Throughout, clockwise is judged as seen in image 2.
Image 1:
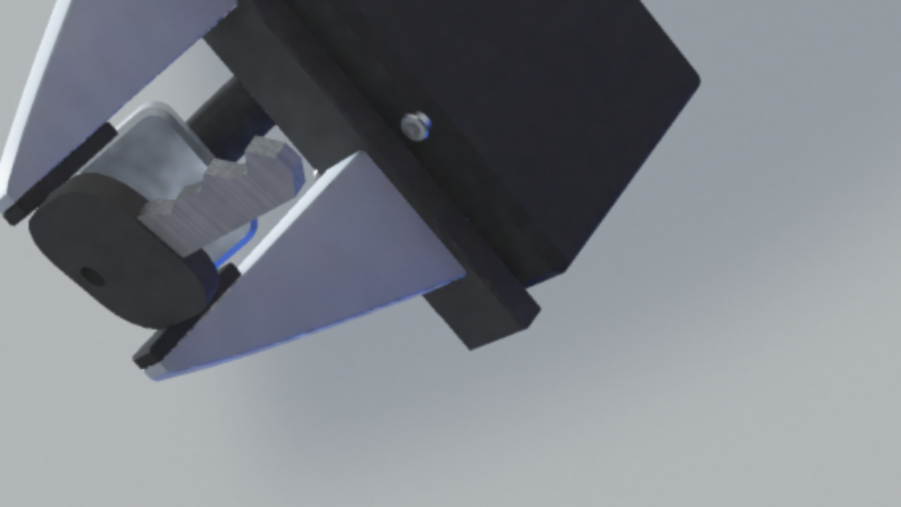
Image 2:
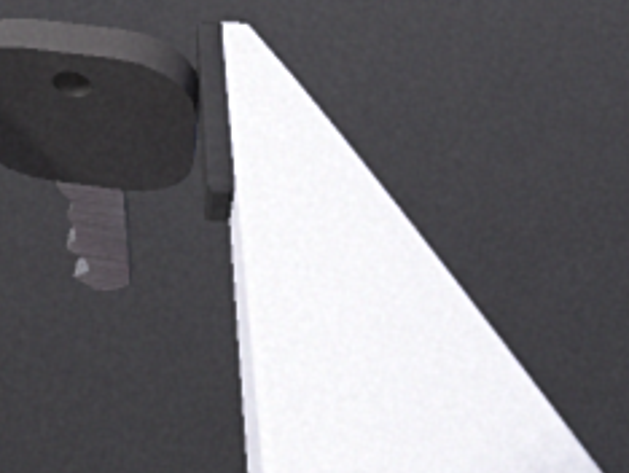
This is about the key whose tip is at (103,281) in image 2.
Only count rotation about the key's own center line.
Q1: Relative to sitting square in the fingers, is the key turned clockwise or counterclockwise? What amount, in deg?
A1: 9° clockwise
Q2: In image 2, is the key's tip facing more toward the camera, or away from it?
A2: away
